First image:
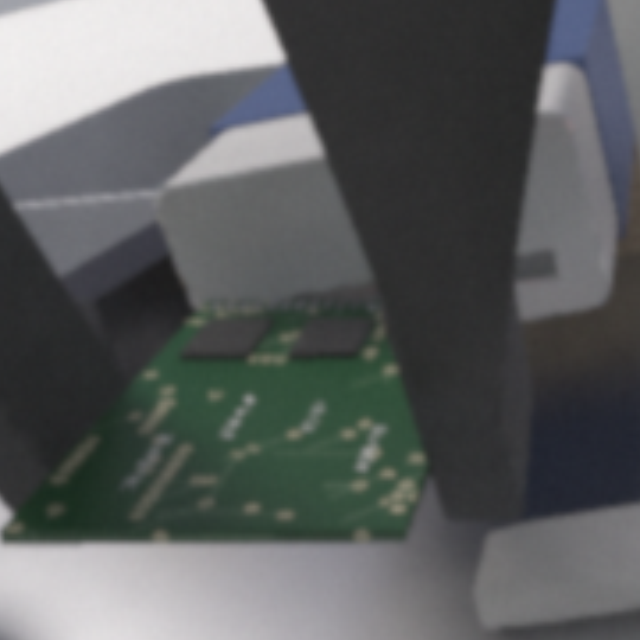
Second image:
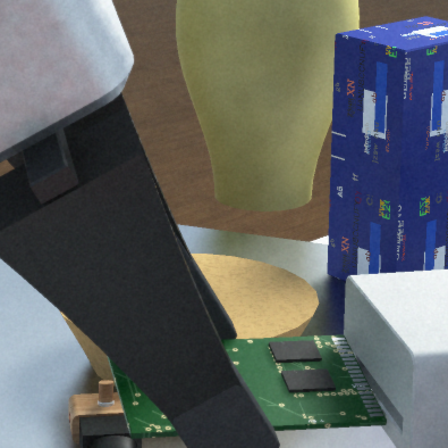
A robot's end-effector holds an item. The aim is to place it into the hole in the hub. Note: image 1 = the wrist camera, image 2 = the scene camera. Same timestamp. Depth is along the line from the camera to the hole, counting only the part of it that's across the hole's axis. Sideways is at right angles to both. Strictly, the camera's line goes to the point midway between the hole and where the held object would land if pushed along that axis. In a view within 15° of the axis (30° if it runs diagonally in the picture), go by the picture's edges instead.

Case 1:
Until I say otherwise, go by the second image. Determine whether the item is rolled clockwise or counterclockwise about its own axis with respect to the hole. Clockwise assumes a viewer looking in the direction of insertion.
Clockwise
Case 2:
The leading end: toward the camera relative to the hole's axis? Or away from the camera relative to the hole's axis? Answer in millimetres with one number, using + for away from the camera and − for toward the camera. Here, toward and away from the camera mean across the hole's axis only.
+9.3
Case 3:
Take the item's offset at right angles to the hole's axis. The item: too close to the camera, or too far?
Too far
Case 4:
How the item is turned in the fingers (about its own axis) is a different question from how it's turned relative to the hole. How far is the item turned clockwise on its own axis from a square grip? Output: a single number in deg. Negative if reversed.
0
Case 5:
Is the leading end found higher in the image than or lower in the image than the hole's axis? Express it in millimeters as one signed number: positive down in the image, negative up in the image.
-3.8
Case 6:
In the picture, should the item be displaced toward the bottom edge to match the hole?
Yes
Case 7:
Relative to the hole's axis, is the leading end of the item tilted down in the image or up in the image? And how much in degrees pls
Down, 2 degrees
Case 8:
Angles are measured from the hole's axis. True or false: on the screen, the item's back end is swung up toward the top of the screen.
True
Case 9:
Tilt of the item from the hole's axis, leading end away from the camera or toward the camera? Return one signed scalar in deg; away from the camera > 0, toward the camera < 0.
+2
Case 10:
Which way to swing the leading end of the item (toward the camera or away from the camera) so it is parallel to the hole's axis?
Toward
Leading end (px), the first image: (346, 305)
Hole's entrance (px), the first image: (412, 289)
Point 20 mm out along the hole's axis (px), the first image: (385, 346)
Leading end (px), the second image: (364, 378)
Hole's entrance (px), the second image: (377, 392)
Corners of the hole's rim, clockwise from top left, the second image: (354, 353), (402, 418), (401, 433), (353, 367)
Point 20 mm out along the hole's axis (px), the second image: (303, 397)
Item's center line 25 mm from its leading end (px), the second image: (274, 382)
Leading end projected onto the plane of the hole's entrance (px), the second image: (365, 378)
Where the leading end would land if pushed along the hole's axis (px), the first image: (347, 304)
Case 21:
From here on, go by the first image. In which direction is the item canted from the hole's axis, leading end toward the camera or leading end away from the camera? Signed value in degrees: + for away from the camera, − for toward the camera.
+2
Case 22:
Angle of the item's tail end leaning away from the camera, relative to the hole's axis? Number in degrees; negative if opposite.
-2
